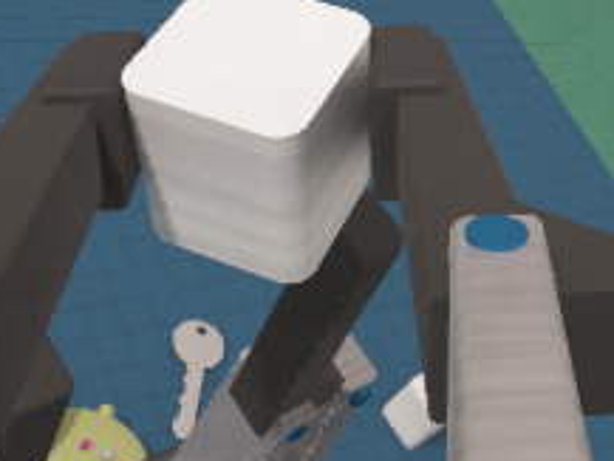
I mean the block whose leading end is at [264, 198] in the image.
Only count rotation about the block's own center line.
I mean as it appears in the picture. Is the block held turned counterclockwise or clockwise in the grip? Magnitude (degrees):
26.1° clockwise
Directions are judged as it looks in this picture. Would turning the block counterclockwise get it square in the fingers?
yes
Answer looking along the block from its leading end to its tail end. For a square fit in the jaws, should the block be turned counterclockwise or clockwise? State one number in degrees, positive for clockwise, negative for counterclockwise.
26.1
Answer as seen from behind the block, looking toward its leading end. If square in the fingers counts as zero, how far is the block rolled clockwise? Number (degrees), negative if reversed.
26.1
